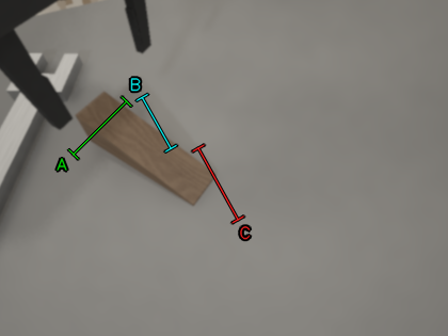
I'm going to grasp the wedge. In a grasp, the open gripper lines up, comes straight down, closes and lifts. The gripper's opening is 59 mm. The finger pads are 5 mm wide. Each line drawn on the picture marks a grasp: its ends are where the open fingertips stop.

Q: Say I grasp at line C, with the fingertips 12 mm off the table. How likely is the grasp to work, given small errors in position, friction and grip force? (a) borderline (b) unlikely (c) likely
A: b
